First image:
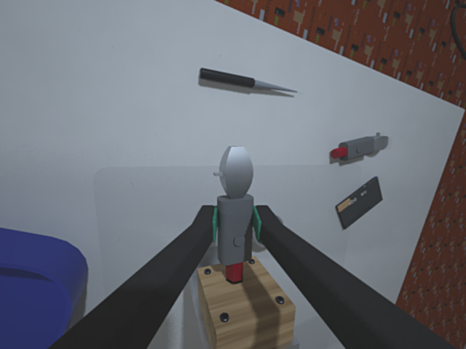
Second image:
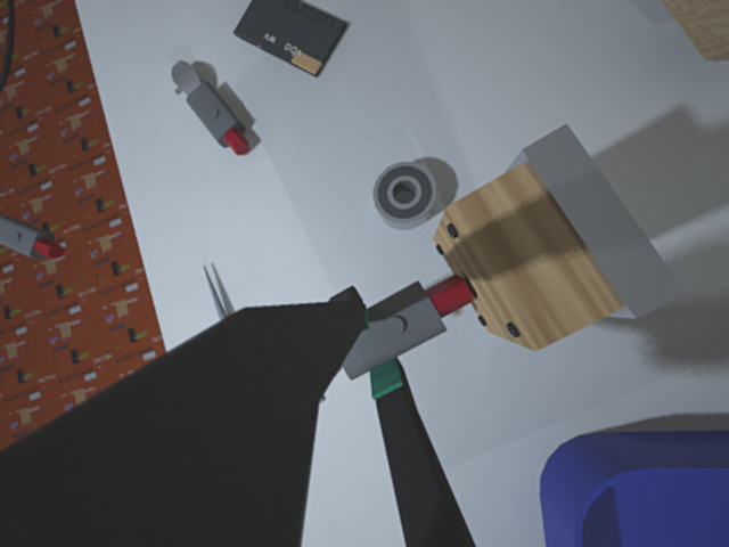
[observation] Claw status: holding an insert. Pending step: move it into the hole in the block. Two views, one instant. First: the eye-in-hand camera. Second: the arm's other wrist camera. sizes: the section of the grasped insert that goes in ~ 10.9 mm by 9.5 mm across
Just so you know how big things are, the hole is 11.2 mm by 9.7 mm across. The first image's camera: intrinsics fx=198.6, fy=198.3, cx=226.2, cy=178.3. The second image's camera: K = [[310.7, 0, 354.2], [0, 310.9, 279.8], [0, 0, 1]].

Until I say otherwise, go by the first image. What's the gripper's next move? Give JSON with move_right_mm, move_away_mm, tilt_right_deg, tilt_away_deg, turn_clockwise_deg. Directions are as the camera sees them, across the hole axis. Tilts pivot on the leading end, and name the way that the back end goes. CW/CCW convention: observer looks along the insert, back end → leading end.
{"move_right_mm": 0.0, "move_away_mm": 0.1, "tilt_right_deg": 0, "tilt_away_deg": 0, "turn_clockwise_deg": 0}

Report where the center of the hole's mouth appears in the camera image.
[234, 277]

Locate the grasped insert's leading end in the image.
[234, 275]

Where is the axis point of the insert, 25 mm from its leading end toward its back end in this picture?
[234, 237]

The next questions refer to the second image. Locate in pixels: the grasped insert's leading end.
[465, 287]

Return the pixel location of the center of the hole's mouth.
[468, 285]

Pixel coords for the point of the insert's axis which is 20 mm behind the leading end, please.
[412, 315]

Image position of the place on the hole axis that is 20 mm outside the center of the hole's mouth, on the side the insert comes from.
[415, 313]

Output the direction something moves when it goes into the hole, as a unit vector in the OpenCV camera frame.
[0.86, -0.49, -0.12]

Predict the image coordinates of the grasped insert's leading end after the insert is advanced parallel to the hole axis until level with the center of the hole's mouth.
[468, 285]

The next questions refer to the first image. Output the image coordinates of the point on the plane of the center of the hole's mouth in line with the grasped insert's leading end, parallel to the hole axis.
[234, 277]
